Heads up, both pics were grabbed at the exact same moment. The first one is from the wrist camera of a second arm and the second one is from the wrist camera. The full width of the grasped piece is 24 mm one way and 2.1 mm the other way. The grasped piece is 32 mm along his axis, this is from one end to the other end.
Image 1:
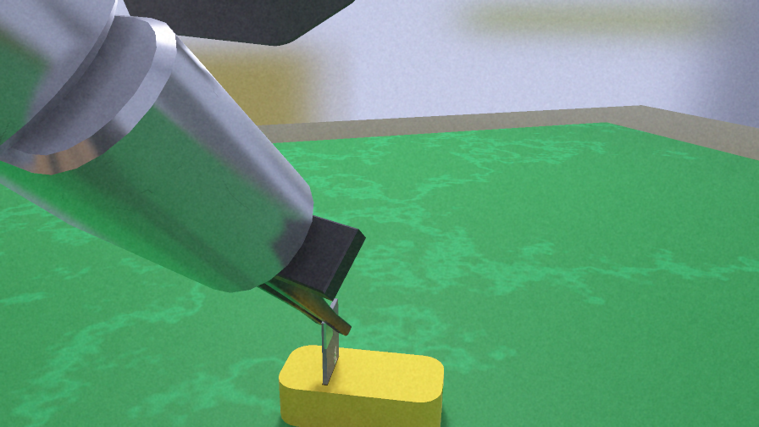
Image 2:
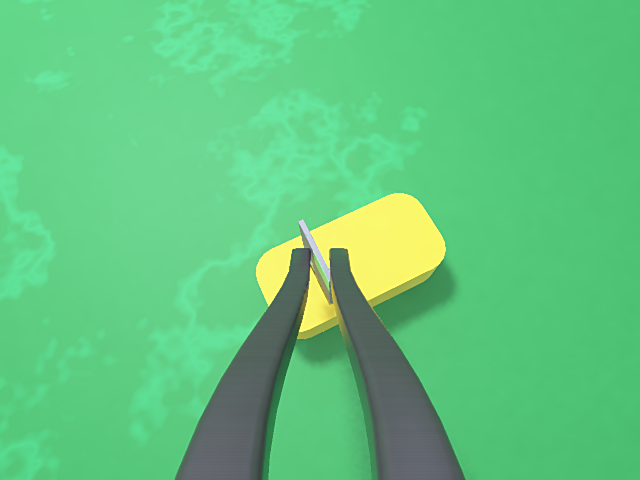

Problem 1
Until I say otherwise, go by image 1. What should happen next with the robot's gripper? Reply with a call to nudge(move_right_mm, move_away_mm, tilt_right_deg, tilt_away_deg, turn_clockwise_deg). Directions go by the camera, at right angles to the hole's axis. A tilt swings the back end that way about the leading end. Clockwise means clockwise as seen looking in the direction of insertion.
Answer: nudge(-0.2, 0.1, 0, 0, 0)
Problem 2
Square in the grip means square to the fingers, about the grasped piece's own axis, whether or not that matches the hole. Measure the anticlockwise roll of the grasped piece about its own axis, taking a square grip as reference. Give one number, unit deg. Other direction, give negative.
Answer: 26
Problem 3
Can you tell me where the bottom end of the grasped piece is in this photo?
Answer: (331, 369)
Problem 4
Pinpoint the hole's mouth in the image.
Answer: (330, 369)
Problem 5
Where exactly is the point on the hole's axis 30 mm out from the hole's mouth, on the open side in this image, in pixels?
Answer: (329, 314)
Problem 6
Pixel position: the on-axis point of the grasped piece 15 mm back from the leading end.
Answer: (330, 342)
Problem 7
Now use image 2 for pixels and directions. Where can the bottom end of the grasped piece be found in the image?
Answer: (319, 276)
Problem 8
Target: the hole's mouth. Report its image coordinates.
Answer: (319, 276)
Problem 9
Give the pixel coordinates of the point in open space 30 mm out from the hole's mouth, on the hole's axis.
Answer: (315, 252)
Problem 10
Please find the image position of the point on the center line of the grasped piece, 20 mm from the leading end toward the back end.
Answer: (317, 261)
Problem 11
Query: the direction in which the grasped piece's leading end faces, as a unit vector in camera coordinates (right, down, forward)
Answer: [0.04, 0.36, 0.93]
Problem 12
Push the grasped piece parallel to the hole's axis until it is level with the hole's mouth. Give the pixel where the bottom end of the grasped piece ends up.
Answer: (319, 276)
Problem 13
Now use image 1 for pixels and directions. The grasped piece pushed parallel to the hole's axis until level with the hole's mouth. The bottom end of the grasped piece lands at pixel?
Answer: (331, 369)
